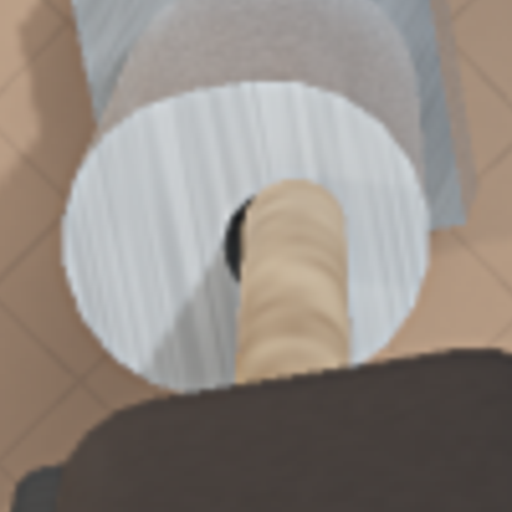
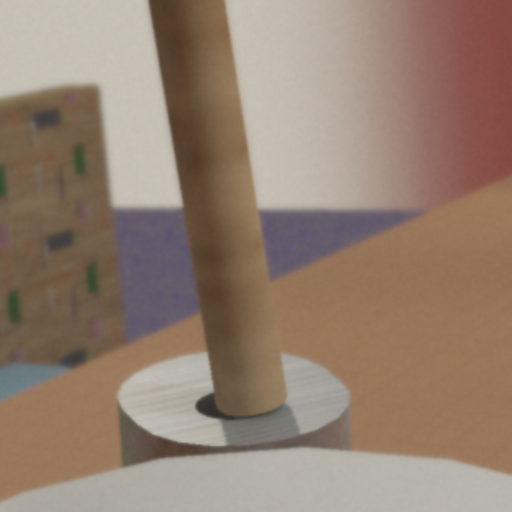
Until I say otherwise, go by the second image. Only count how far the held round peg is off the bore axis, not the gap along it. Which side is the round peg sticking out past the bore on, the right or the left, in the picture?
right

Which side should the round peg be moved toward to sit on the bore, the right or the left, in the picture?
left

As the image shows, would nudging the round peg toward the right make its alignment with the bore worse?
Yes

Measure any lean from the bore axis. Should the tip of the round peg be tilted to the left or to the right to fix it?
The tip should be tilted to the left.

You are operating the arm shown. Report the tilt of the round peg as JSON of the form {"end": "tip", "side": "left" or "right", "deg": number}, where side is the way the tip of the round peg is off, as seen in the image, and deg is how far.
{"end": "tip", "side": "right", "deg": 5.9}

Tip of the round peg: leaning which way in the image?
Right

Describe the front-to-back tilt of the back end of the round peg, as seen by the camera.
Leaning toward the camera

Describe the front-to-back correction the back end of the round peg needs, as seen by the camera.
Leaning away from the camera
